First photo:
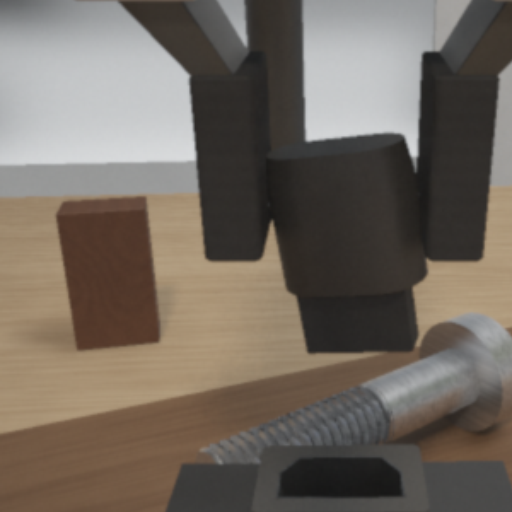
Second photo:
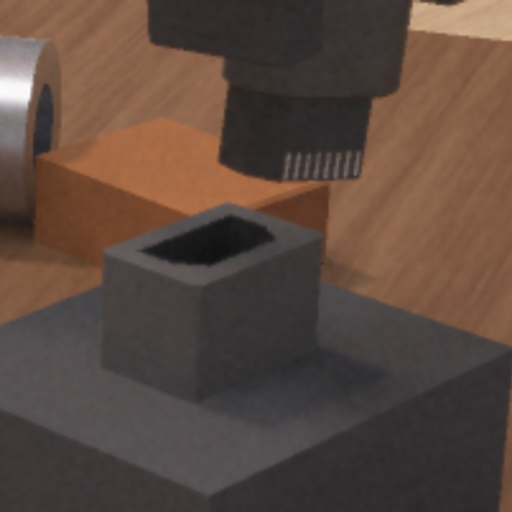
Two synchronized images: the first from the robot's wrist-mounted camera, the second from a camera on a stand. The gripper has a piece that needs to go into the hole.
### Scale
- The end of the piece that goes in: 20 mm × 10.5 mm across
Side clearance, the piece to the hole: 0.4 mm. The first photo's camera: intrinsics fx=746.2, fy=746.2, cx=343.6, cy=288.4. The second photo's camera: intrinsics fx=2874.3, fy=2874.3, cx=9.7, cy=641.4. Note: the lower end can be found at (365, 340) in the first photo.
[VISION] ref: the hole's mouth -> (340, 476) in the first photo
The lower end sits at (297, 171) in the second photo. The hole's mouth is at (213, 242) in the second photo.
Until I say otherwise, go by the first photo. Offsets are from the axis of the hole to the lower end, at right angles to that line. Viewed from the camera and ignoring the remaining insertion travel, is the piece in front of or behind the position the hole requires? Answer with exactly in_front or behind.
behind

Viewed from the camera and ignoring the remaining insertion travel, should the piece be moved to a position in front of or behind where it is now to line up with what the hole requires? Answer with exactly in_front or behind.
in_front

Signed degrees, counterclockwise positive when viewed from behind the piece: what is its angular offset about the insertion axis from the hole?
-15.2

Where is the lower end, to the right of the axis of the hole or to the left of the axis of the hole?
Right

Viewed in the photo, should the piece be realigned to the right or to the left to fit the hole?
Left

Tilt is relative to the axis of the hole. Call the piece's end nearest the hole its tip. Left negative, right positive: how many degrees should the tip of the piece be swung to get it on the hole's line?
-8.3°

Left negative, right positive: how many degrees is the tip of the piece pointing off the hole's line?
8.3°
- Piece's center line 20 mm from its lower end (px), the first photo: (349, 239)
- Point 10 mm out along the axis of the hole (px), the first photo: (340, 426)
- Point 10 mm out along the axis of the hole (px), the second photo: (216, 178)
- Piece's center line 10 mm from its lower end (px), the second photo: (308, 100)
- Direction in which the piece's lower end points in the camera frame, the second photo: [-0.11, 0.91, 0.40]
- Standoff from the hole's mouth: 17.1 mm
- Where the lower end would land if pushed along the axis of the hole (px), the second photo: (290, 286)
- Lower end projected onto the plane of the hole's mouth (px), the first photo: (365, 419)

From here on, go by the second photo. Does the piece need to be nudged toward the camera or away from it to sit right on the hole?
Away from it

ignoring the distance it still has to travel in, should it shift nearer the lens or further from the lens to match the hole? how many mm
further from the lens, 15.4 mm
